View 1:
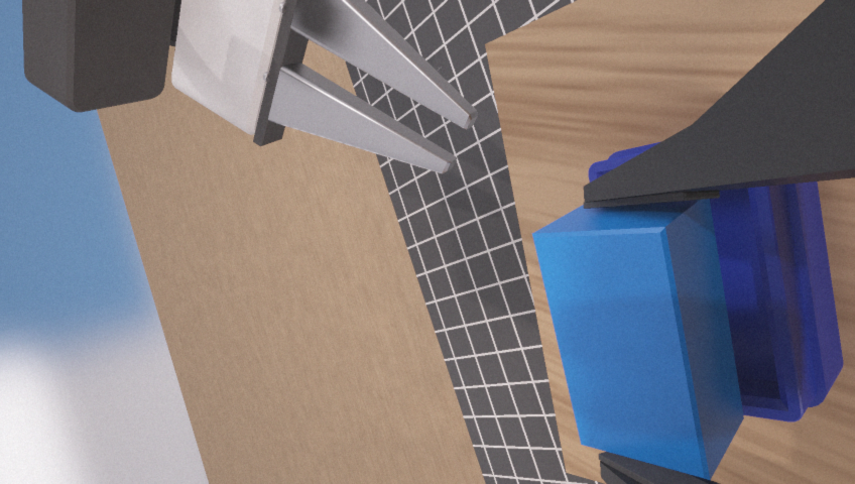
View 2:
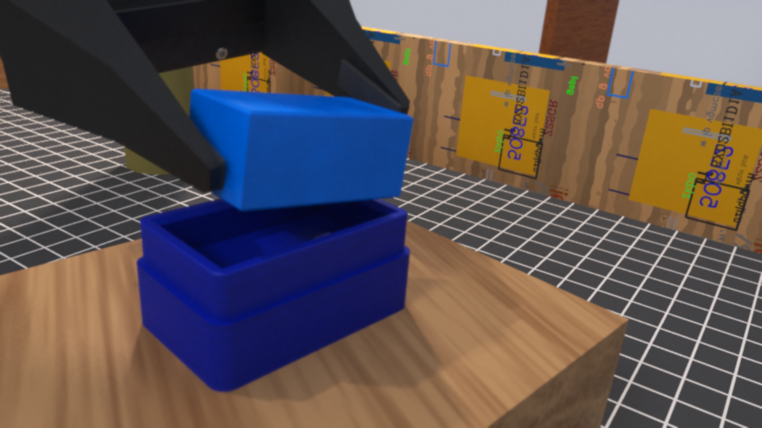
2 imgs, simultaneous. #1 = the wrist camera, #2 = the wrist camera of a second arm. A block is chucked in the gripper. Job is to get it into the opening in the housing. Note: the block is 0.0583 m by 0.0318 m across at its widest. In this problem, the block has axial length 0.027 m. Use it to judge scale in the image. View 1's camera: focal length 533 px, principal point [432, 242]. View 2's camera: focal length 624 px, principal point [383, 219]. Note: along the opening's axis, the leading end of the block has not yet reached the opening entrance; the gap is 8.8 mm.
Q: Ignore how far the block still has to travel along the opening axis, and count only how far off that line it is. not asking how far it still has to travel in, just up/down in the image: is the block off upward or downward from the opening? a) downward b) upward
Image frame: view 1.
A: a

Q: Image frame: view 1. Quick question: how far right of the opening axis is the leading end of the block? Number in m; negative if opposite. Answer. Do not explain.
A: -0.0016

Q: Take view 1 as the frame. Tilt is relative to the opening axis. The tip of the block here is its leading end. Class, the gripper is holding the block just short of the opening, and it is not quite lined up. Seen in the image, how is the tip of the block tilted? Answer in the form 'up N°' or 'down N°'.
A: up 7°

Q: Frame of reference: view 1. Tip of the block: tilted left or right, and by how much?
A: Left by 3°

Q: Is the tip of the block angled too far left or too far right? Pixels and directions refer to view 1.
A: Too far left

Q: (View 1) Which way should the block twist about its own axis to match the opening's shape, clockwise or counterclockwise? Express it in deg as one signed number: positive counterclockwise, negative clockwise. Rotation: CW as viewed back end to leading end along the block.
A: 3

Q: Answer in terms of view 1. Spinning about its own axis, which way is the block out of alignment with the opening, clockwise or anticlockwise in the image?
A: It's out clockwise.

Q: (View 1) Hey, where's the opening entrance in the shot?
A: [684, 281]

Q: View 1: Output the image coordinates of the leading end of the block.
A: [661, 305]

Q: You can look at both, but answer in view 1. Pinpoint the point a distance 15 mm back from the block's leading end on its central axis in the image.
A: [637, 330]

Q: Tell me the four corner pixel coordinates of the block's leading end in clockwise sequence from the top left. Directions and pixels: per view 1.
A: [588, 206], [706, 195], [740, 412], [626, 392]

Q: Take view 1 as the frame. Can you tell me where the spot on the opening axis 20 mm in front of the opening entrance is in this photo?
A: [650, 302]

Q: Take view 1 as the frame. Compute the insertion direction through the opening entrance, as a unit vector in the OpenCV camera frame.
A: [0.72, -0.20, 0.67]

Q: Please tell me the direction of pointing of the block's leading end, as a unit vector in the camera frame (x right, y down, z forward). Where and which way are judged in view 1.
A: [0.68, -0.33, 0.66]

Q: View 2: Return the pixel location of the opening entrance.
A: [280, 215]

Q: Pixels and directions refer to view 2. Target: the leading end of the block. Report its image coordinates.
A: [297, 188]

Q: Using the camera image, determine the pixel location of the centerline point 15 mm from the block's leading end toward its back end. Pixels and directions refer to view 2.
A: [303, 141]

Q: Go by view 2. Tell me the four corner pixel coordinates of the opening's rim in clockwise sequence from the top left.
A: [159, 219], [321, 179], [390, 210], [224, 263]

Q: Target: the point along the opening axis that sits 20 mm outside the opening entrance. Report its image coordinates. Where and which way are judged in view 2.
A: [281, 153]

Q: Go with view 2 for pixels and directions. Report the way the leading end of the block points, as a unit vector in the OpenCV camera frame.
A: [-0.16, 0.94, 0.29]

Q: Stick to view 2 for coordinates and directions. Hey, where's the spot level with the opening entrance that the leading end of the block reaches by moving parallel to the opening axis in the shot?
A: [297, 215]

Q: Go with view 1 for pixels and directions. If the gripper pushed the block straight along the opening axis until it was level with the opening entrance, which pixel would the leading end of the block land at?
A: [675, 296]

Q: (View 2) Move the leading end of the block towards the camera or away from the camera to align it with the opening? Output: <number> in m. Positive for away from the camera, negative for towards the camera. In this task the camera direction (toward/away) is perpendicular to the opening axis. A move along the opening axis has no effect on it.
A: -0.0002

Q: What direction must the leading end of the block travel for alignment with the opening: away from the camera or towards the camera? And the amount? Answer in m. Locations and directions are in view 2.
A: 0.0002 m towards

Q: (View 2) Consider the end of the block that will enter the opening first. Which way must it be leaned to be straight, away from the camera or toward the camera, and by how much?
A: Away from the camera, 5°

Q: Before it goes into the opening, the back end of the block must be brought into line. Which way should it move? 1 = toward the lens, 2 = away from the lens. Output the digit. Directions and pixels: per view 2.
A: 1
